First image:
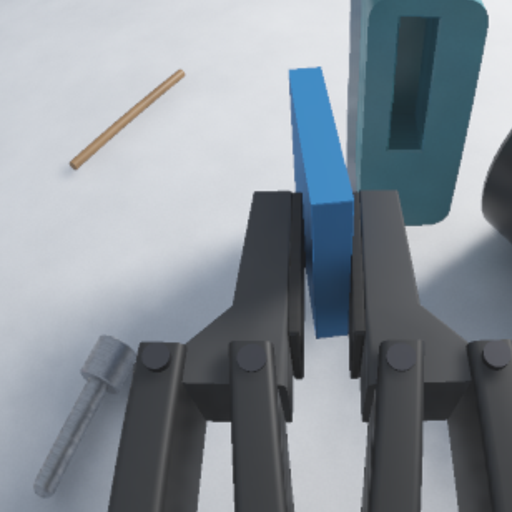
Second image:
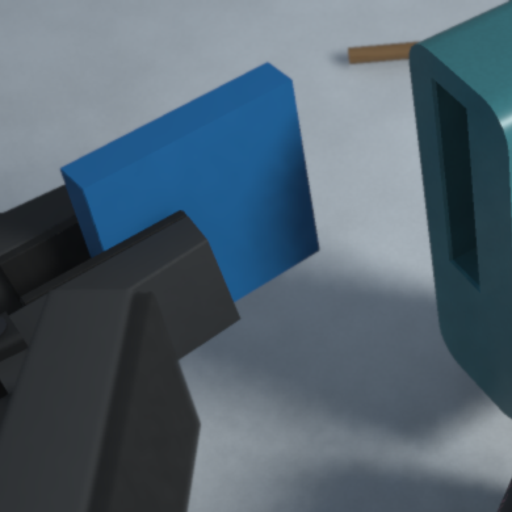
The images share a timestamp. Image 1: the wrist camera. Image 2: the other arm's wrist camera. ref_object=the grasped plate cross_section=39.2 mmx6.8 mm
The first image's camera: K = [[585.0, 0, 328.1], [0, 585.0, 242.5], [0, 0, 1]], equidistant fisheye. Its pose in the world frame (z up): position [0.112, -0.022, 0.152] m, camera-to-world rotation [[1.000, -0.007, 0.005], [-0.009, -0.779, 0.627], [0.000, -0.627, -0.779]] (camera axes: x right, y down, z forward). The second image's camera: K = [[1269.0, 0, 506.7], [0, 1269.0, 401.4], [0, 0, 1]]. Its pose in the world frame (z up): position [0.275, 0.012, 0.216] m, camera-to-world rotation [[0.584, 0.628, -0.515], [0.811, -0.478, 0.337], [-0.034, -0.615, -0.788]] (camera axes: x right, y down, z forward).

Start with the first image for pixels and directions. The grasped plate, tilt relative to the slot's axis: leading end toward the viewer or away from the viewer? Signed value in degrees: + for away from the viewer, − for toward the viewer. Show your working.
If it were straight, the grasped plate would be seen about 41° from end-on
It's seen about 39° from end-on
Its rear end leans 41 - 39 = 2° toward the viewer, so its leading end points away from the viewer
Answer: 2
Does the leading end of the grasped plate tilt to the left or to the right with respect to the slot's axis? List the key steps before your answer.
Leading end at (307, 140)
30 mm back along its center line: (324, 238)
If it were straight, that would be at (304, 243)
The difference has a component of 20.8 px to the right
At about 5.18 px/mm, that's 20.8 / 5.18 = 4.0 mm
Its rear end leans asin(4.0 / 30) = 8° that way, so its leading end points to the left
Answer: left
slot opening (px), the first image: (412, 90)
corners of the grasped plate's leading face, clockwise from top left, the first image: (288, 68), (321, 66), (322, 200), (295, 203)
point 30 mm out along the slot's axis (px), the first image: (427, 173)
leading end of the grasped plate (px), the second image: (296, 161)
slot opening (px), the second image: (457, 191)
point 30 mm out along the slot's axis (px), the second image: (307, 268)
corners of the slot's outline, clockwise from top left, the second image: (433, 81), (464, 109), (478, 289), (450, 260)
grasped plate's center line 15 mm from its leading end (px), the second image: (227, 199)
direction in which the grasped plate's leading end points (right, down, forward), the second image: [0.73, -0.53, 0.43]
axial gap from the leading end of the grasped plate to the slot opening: 17.6 mm
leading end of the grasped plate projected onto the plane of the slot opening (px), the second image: (378, 121)
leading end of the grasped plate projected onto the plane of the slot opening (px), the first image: (308, 94)
